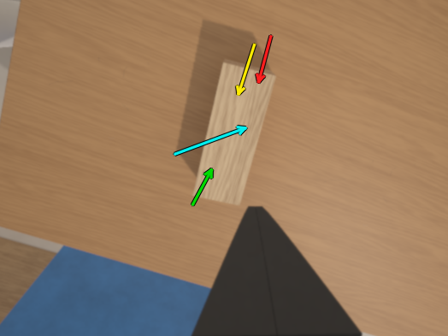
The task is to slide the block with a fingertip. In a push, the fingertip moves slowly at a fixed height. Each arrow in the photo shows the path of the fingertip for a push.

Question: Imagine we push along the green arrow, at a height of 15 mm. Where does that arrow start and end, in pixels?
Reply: From (192, 204) to (211, 169)

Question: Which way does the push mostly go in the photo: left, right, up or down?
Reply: up

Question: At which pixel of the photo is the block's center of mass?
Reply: (232, 133)

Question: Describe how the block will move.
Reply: It slides along with almost no turn.
